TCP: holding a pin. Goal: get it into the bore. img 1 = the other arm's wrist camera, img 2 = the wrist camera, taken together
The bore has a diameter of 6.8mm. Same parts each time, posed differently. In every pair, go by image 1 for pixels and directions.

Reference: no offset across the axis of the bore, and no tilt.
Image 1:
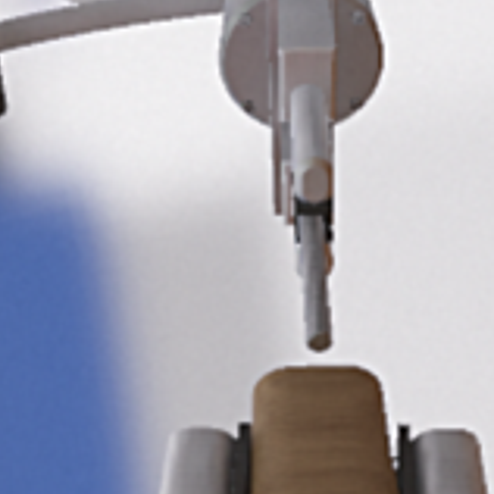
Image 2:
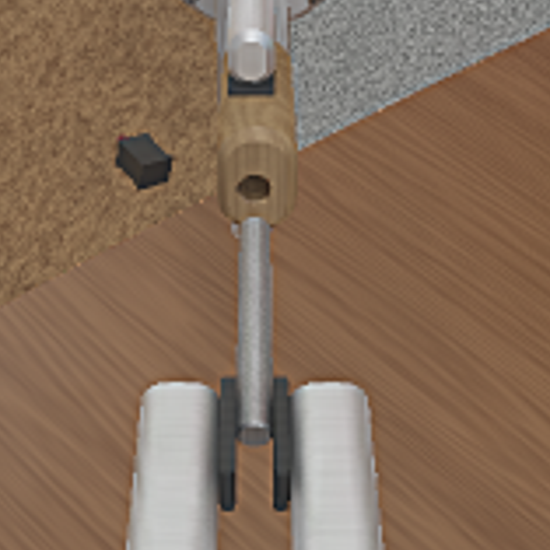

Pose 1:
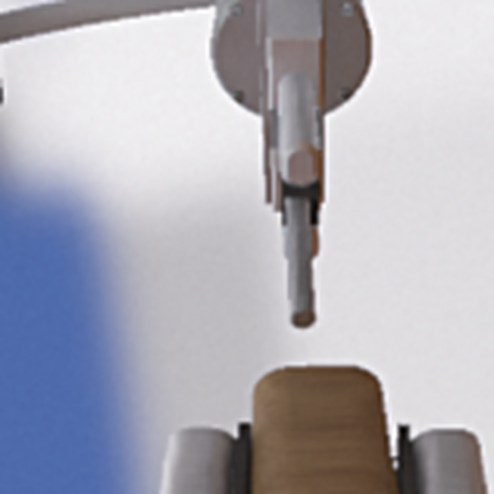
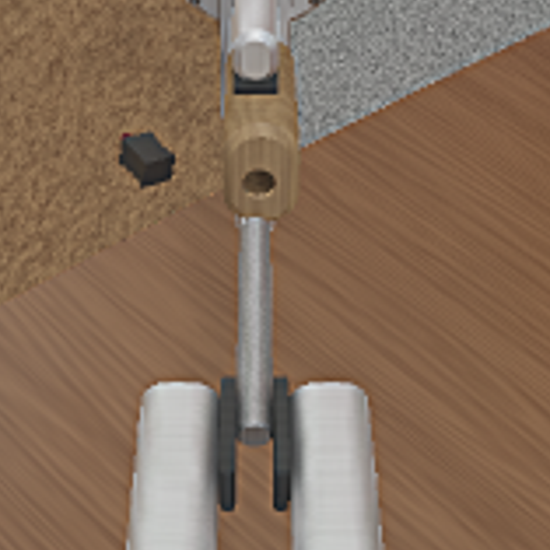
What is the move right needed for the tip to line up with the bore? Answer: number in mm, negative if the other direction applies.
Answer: 3.2
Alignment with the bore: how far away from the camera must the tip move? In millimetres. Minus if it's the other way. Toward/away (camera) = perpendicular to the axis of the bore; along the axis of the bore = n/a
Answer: 1.0
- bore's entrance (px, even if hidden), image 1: [322, 387]
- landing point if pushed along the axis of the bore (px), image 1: [306, 384]

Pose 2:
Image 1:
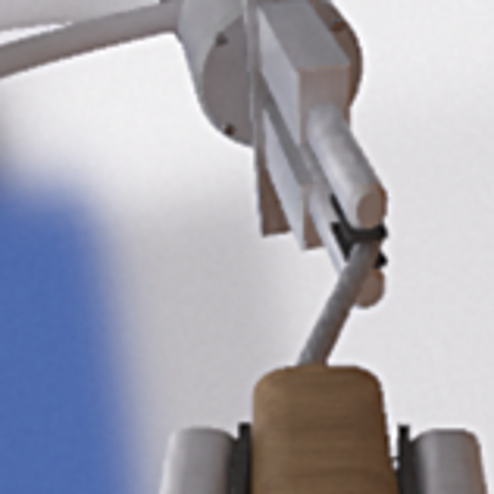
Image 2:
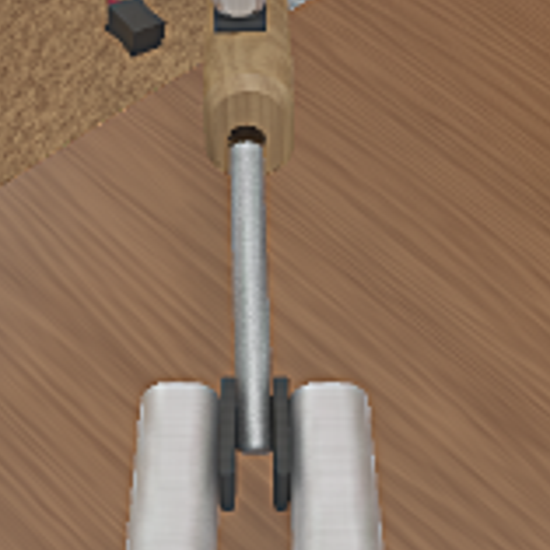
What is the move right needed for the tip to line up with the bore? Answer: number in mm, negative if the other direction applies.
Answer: 2.9
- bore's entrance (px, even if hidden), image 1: [322, 387]
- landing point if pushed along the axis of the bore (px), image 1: [308, 387]

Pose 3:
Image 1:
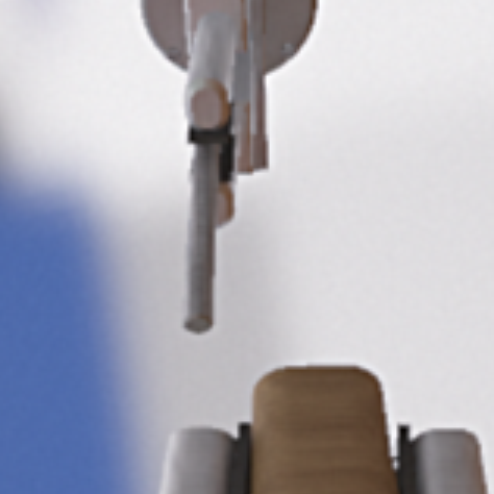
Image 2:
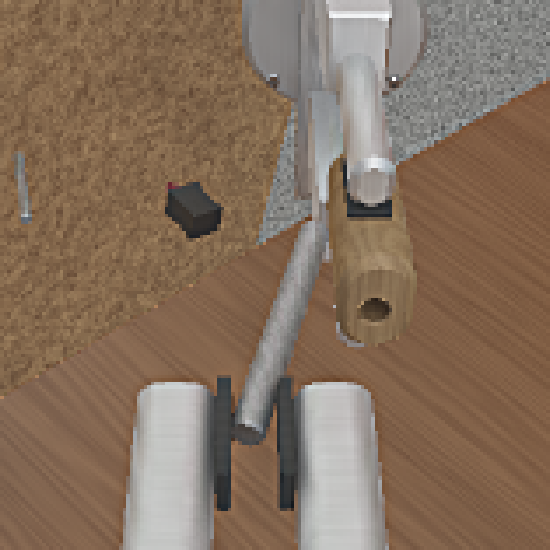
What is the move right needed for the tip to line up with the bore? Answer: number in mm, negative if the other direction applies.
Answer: 24.8
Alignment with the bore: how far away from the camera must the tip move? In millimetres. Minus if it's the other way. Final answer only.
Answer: 13.0
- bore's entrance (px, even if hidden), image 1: [322, 387]
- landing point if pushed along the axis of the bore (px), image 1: [196, 336]

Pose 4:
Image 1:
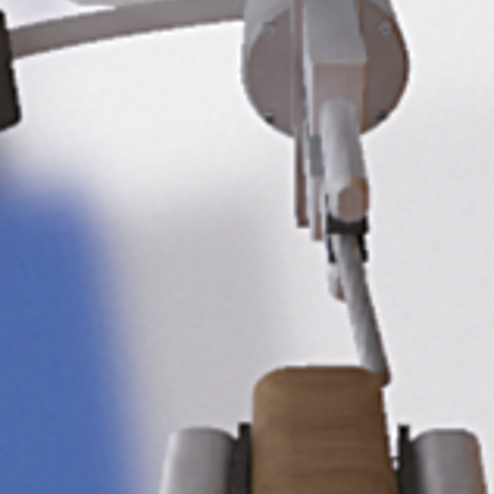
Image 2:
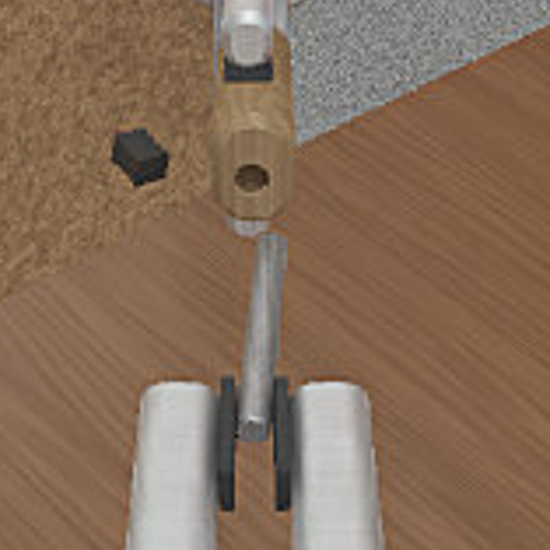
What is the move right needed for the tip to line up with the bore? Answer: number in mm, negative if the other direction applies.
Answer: -11.6
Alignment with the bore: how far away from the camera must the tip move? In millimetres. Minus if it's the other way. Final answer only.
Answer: -5.3
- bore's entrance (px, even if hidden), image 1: [322, 387]
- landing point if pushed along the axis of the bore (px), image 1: [381, 399]
